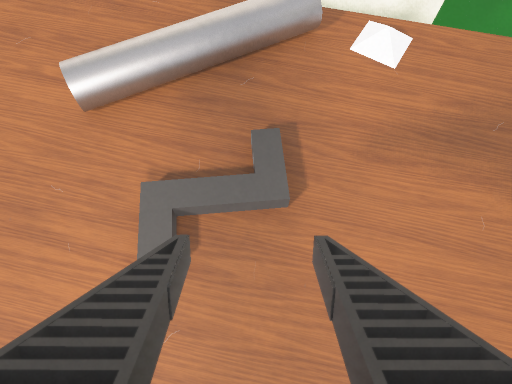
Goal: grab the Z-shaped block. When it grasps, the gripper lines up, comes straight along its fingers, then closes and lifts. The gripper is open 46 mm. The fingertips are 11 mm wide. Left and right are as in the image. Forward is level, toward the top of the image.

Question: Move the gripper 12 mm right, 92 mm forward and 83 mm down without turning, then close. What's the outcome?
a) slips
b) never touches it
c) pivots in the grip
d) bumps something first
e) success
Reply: b
